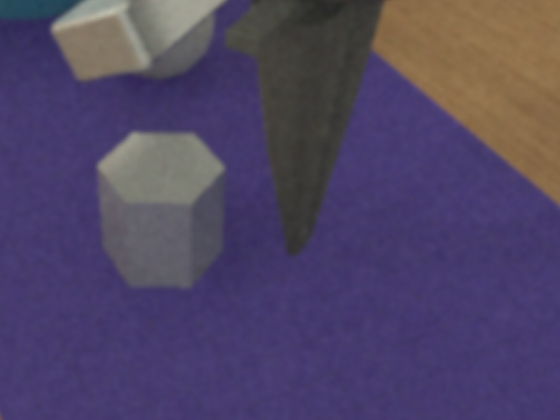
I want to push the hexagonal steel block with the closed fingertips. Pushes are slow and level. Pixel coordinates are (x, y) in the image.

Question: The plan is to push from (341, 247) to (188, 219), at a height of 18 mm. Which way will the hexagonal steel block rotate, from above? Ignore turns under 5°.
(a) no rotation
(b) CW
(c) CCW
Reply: a
